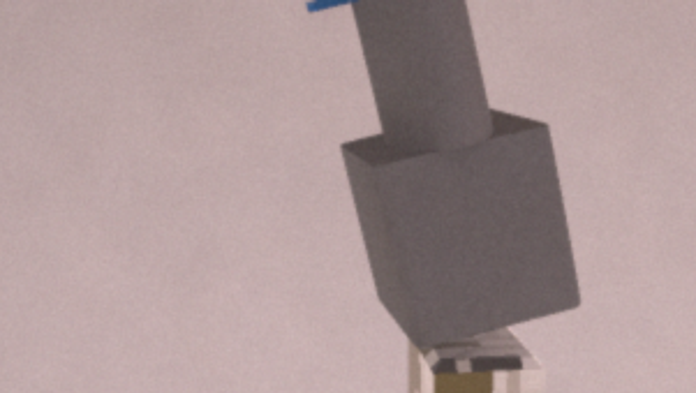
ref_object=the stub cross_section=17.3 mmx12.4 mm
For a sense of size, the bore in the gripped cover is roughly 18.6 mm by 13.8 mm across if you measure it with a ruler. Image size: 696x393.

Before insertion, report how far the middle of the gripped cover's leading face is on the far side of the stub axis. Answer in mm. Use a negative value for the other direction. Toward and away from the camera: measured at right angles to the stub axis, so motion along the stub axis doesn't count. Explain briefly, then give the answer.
Leading end at (473, 301), stub at (473, 339)
Gap along the axis ≈ 4.5 mm
Pushed straight on, it lands at (473, 340)
Its miss has a component of 0.3 px nearer to the camera
Scale that way ≈ 2.43 px/mm
Offset = 0.3 / 2.43 = 0.1 mm
Final answer: -0.1
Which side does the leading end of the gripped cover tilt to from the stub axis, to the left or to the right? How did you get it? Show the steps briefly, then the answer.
Leading end at (473, 301)
30 mm back along its center line: (415, 40)
If it were straight, that would be at (475, 34)
The difference has a component of 59.6 px to the left
At about 9.5 px/mm, that's 59.6 / 9.5 = 6.3 mm
Its tail end leans asin(6.3 / 30) = 12° that way, so its leading end points to the right
Final answer: right
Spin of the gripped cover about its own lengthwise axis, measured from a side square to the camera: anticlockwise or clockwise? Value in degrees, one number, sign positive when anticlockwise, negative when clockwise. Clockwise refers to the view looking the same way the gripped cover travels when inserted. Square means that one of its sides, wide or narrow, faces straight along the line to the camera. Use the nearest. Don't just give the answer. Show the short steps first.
Across its leading end, its midline runs from (395, 323) to (549, 281)
Square to the camera, that would run from (393, 318) to (553, 285)
So it's rolled about 12° anticlockwise
Final answer: 12
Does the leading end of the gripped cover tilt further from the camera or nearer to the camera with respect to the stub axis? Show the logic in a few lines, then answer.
If it were straight, the gripped cover would be seen about 76° from end-on
It's seen about 73° from end-on
Its tail end leans 76 - 73 = 3° nearer to the camera, so its leading end points further from the camera
Final answer: further
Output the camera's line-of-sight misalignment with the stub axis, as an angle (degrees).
74
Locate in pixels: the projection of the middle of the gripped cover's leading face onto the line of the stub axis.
(473, 301)
